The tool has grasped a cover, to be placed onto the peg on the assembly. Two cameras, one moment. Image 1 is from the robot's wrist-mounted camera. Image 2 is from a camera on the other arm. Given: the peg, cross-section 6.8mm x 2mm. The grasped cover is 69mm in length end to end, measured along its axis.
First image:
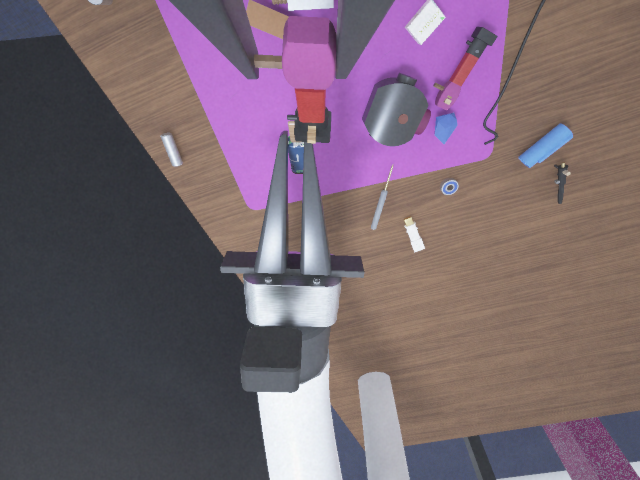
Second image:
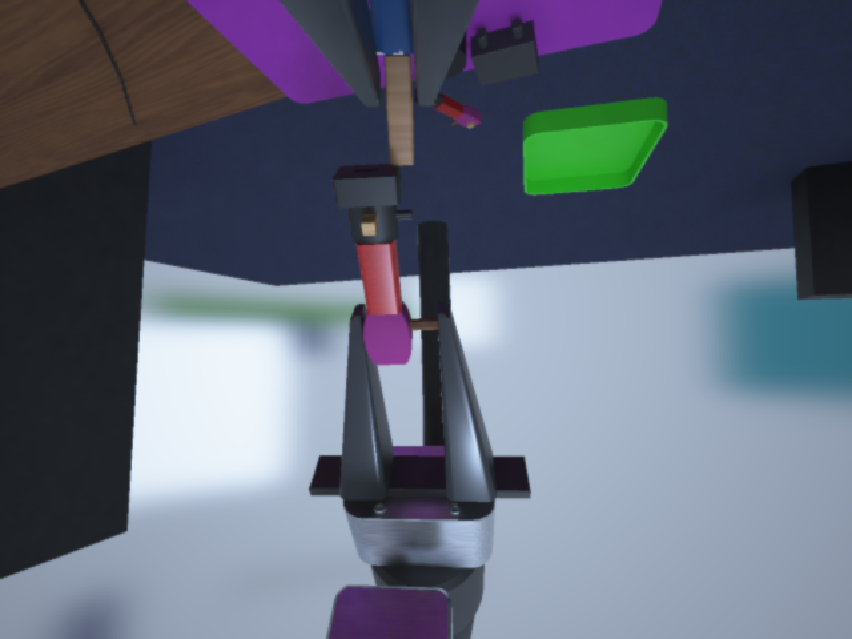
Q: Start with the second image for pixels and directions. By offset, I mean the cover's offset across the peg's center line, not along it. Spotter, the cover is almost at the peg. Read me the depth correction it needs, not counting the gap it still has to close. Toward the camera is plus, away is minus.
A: -2 mm

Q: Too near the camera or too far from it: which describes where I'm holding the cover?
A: Too near the camera.

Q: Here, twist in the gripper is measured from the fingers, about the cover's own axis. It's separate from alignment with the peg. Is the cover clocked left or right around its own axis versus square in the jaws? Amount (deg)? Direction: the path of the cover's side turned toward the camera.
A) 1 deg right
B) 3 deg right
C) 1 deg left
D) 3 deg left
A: B

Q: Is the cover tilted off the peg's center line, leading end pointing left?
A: yes

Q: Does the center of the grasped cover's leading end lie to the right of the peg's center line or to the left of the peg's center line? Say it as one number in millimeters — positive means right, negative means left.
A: -10

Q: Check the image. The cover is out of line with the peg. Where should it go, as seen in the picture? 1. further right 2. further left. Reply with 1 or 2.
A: 1

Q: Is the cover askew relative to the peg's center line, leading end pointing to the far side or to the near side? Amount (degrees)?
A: near side, 1 deg

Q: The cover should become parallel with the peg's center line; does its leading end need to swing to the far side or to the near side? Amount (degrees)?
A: far side, 1 deg

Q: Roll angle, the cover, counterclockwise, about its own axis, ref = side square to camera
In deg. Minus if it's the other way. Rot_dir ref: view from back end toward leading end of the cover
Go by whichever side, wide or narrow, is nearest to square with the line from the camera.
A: 9
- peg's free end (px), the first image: (294, 122)
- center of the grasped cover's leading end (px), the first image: (313, 130)
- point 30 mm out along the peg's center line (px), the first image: (291, 92)
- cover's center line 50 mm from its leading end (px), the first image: (310, 71)
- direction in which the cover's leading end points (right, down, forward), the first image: [0.00, 0.05, 1.00]
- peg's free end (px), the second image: (402, 164)
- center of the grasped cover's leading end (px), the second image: (366, 170)
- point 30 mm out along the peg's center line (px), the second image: (406, 260)
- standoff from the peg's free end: 1 mm
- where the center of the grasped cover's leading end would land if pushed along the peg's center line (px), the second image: (366, 168)
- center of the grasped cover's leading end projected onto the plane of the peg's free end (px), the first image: (313, 130)

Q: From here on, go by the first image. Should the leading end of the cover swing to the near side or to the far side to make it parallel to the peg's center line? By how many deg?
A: far side, 1 deg
